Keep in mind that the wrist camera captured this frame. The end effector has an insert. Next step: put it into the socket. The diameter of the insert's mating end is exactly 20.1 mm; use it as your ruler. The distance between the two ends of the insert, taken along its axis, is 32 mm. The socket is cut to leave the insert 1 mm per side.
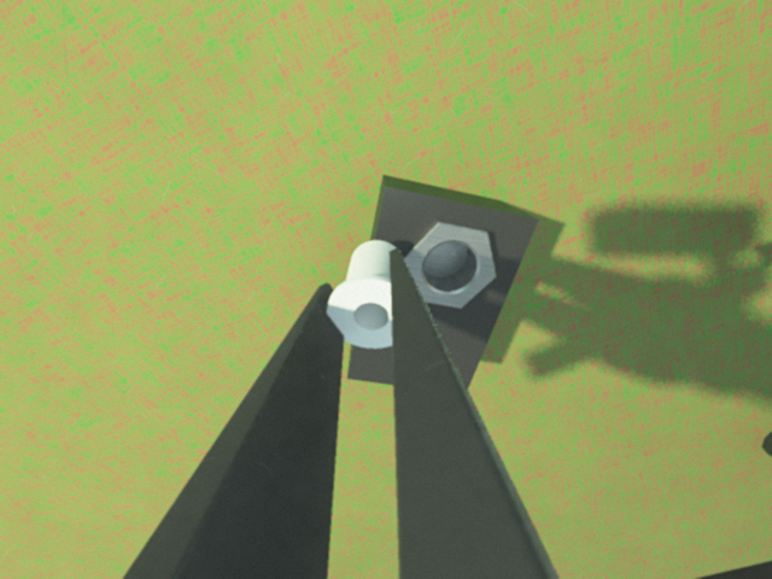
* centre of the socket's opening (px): (450, 268)
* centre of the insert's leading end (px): (377, 264)
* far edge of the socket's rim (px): (456, 291)
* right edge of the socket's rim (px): (477, 260)
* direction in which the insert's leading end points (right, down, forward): [0.03, -0.57, 0.82]
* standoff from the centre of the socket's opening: 5.2 mm
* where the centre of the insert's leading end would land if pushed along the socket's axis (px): (377, 259)
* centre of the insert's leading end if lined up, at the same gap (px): (453, 273)
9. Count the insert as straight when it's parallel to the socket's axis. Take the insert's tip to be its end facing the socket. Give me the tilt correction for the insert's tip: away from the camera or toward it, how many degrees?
Away from the camera, 8°
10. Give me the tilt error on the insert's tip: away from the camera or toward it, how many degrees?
Toward the camera, 8°
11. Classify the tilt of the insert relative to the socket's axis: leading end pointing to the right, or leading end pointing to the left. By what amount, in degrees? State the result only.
right, 7°
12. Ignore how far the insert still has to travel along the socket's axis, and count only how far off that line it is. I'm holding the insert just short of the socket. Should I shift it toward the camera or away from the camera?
I should shift it away from the camera.
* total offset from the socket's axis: 30.5 mm
